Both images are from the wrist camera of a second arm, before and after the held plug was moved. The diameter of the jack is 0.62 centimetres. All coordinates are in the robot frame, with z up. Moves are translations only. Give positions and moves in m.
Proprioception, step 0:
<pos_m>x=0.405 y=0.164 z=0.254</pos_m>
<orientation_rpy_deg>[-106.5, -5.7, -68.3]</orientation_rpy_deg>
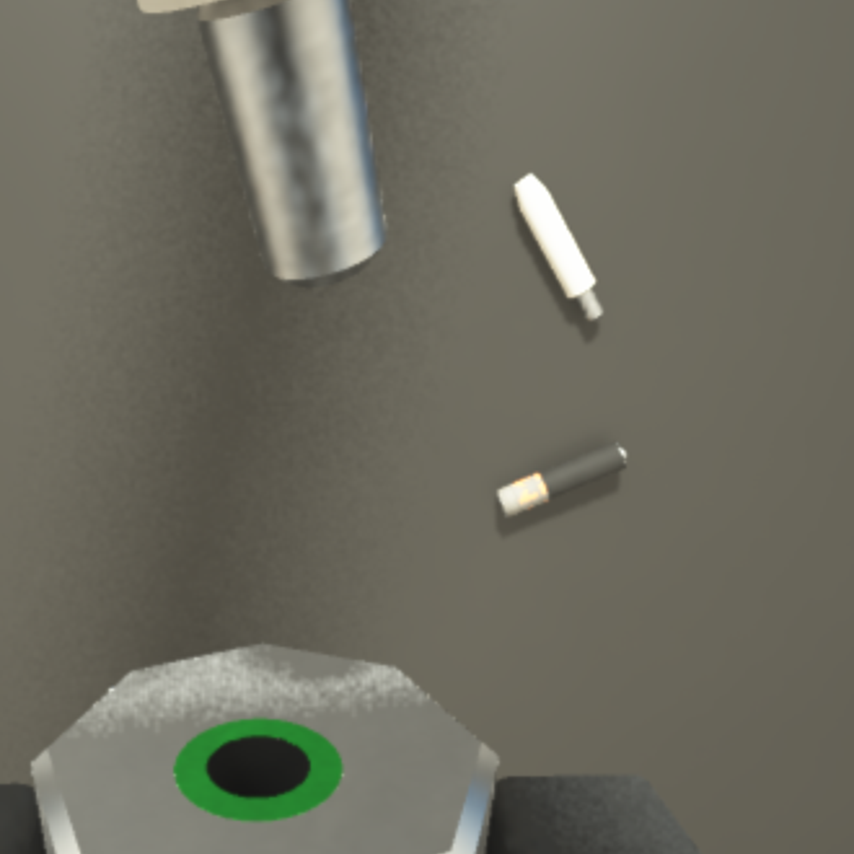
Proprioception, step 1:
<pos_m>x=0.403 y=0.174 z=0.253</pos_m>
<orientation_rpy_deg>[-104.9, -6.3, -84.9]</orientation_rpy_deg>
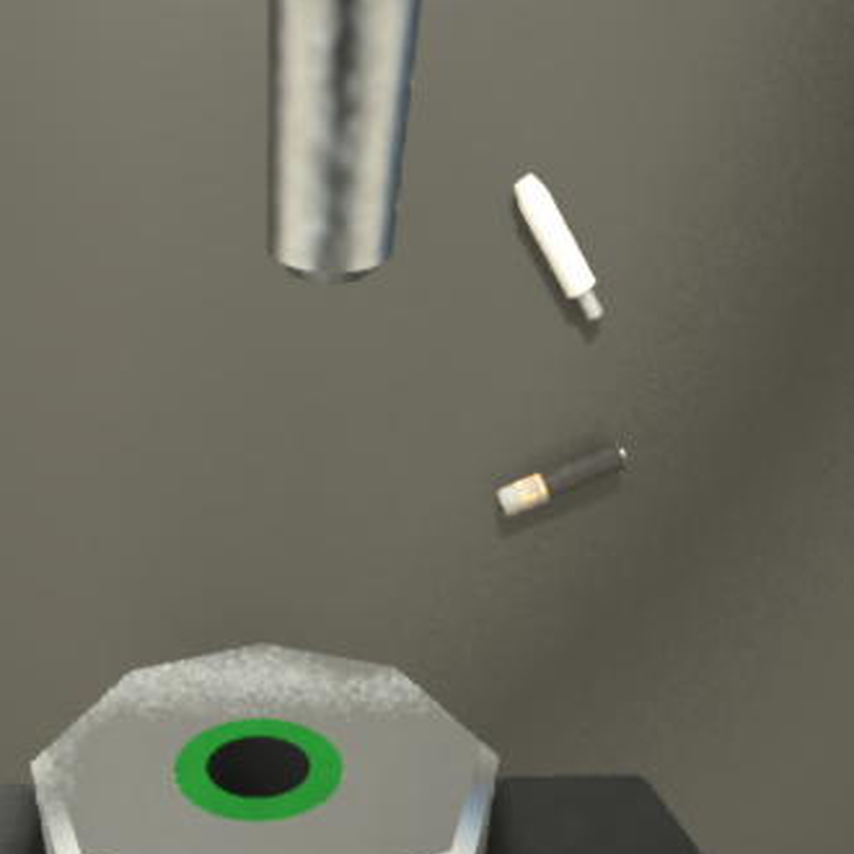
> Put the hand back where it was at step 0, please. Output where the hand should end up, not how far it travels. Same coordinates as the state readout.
x=0.405 y=0.164 z=0.254
